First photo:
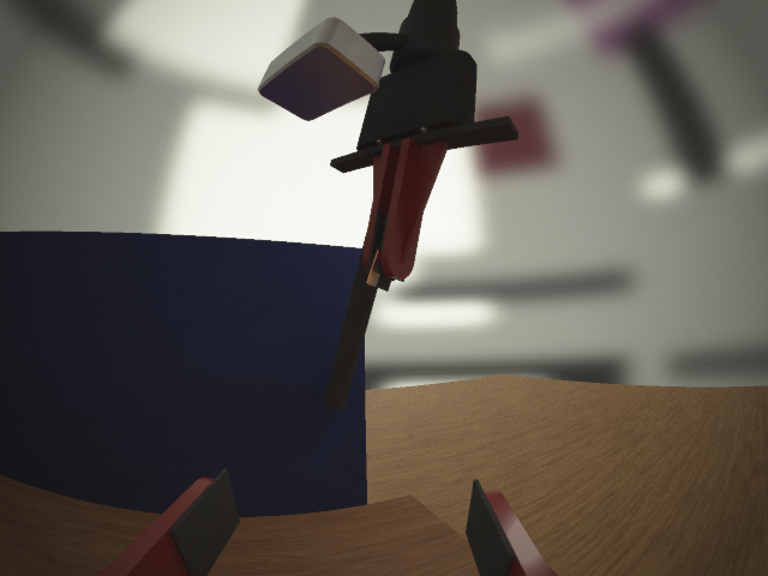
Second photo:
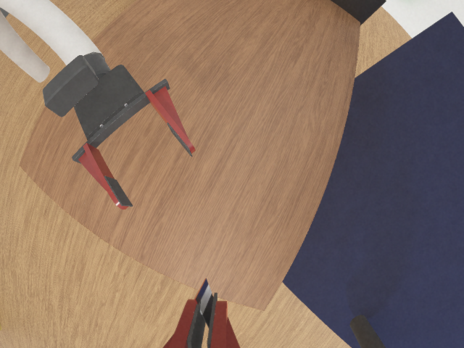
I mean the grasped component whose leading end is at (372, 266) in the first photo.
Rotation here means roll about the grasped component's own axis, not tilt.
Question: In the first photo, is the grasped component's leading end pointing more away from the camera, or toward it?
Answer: Toward
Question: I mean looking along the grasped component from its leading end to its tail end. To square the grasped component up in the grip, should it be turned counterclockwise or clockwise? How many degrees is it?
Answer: Counterclockwise, 9 deg
